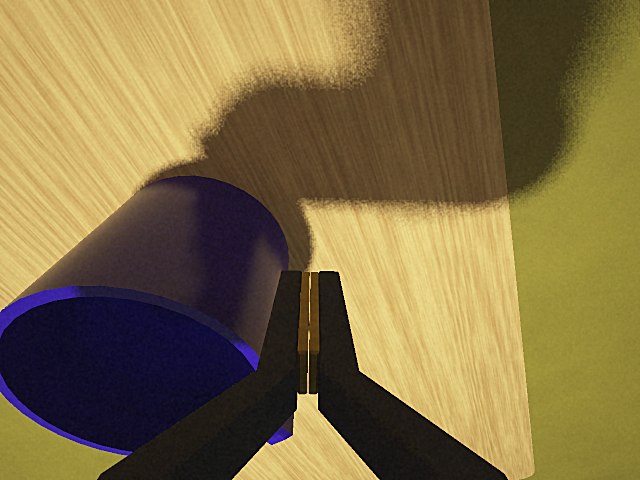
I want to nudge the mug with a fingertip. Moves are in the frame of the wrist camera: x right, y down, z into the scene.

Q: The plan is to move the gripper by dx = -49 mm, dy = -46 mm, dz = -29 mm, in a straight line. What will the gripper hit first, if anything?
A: Nothing
